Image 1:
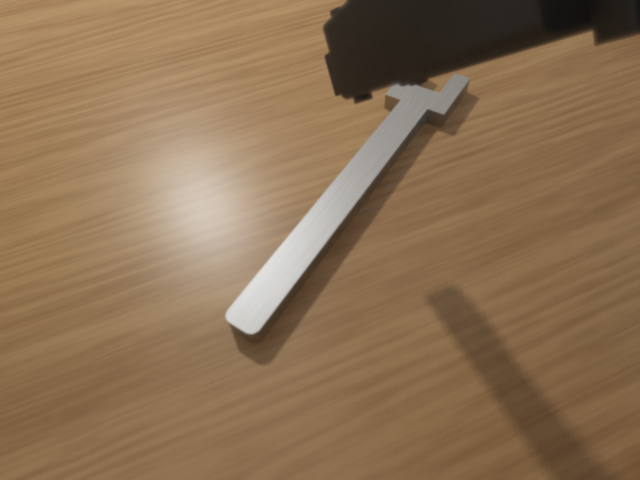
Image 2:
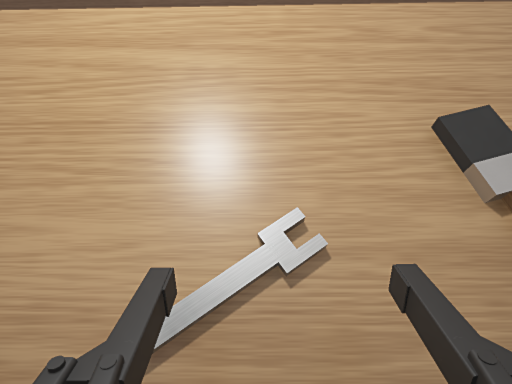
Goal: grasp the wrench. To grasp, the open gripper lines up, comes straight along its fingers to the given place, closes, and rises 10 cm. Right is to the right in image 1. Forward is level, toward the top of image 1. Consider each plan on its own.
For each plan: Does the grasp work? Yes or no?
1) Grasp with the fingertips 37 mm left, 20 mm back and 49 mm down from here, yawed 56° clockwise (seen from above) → Yes
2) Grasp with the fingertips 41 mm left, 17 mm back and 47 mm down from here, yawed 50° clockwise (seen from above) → Yes
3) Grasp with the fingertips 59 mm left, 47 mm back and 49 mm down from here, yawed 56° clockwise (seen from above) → Yes
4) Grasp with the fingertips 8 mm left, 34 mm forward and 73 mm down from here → No
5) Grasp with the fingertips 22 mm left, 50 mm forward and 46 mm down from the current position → No
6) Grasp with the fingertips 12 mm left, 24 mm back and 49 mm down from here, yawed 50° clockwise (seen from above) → Yes
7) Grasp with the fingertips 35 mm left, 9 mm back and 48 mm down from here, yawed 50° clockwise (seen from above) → Yes
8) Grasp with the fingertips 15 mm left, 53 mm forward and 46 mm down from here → No
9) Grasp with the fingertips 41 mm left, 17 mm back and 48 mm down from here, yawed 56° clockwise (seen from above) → Yes
